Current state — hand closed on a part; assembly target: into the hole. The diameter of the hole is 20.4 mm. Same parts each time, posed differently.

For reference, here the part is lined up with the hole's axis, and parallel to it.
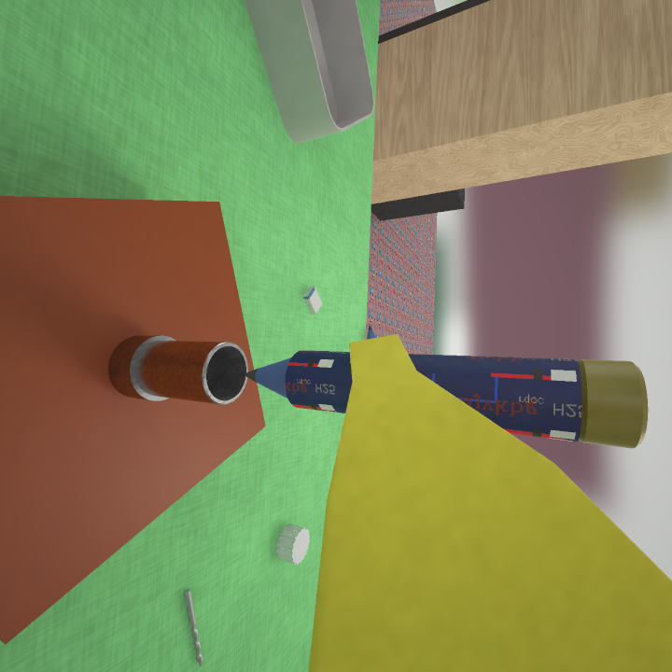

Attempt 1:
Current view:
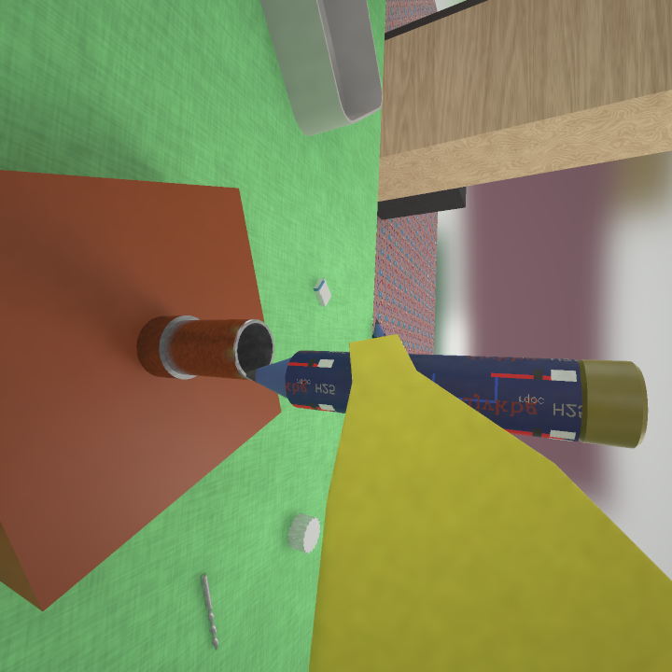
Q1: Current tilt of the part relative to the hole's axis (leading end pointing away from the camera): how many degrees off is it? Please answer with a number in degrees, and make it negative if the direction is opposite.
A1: 0

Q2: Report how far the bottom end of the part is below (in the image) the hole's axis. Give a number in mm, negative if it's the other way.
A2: 9.4

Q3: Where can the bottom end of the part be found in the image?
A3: [247, 374]

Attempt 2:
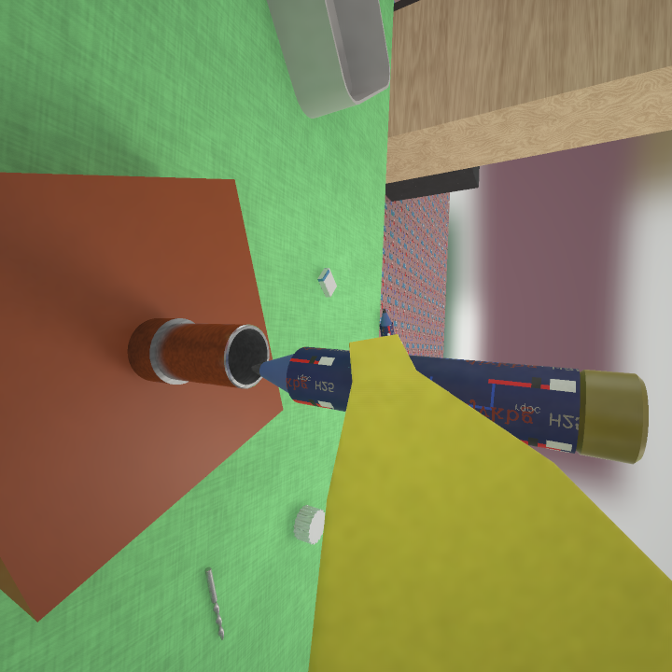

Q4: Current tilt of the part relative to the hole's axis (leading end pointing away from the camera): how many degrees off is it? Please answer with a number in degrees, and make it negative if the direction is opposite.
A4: 2

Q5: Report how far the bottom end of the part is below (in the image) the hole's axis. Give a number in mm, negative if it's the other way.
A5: 4.1

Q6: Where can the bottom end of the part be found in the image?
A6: [253, 368]

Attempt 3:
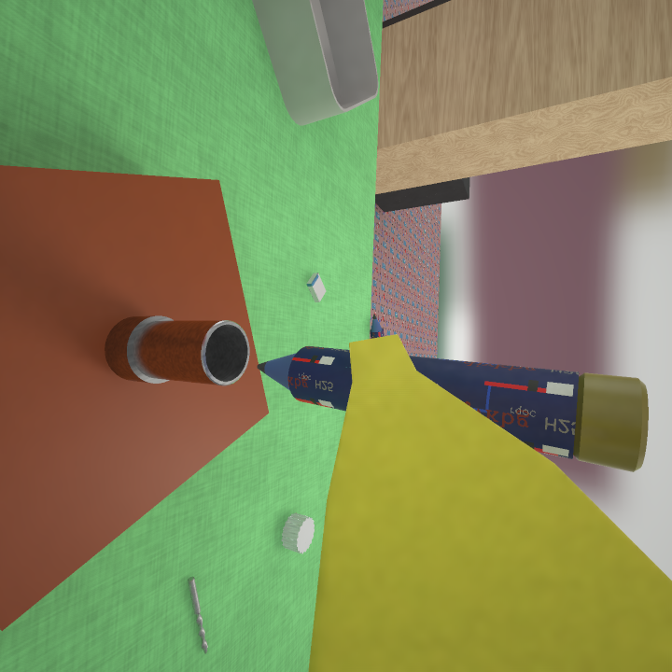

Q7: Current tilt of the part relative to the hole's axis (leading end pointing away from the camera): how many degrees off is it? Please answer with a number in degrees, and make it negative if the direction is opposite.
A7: 6

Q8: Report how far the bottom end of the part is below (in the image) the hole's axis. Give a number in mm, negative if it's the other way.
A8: 4.2

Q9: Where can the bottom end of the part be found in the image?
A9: [259, 366]

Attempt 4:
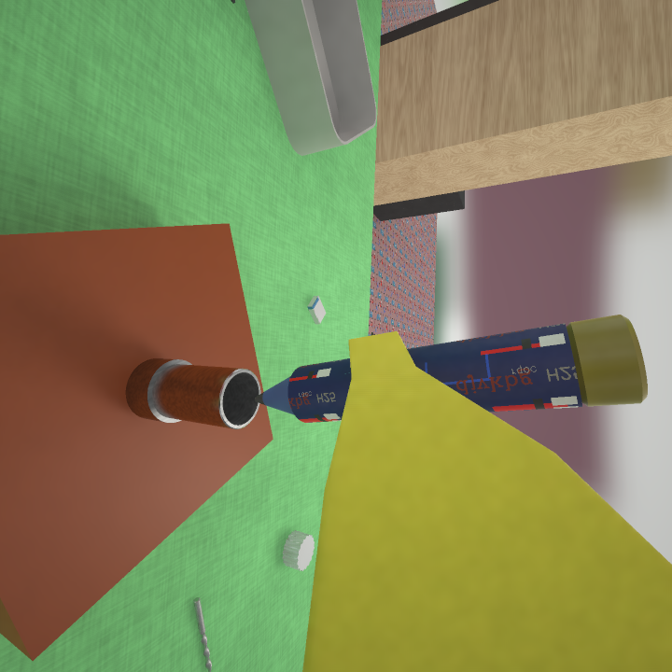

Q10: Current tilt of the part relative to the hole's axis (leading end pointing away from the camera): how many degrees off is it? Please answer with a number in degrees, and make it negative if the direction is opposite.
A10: 6

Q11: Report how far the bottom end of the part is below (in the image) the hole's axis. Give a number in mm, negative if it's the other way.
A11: -0.3

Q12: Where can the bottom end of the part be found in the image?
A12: [256, 399]

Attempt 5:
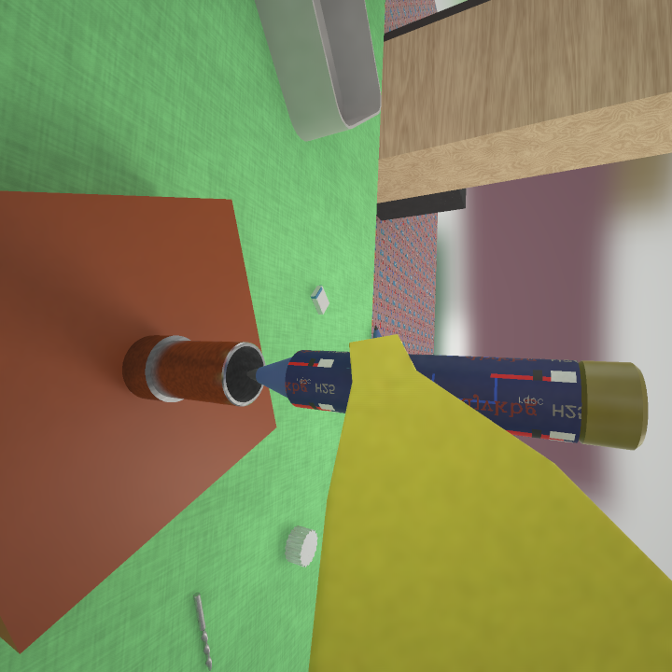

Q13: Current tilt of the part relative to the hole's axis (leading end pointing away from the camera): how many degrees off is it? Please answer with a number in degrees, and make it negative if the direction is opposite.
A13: 0

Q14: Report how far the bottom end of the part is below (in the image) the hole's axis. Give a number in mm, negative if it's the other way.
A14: -0.1

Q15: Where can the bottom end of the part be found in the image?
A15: [248, 374]

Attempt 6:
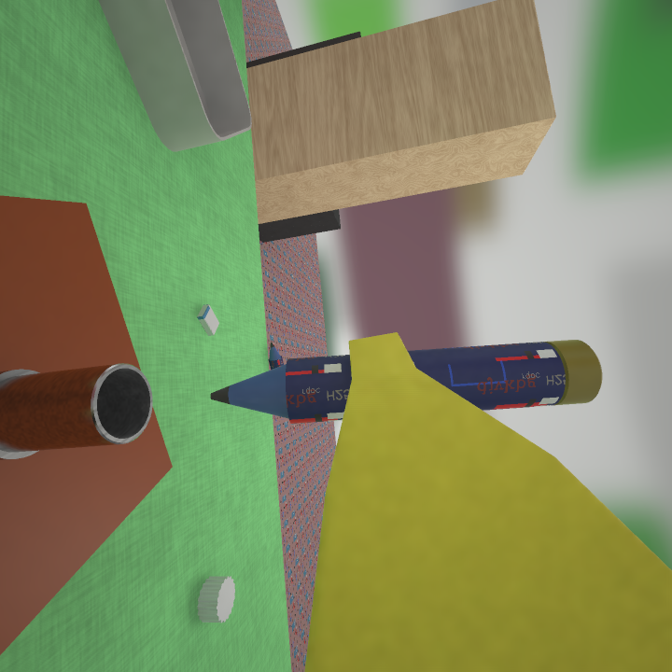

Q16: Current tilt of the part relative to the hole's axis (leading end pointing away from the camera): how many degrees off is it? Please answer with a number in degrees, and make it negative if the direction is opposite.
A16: -12

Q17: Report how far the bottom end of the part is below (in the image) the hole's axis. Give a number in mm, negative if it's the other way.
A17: 0.5

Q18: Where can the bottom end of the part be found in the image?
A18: [211, 396]
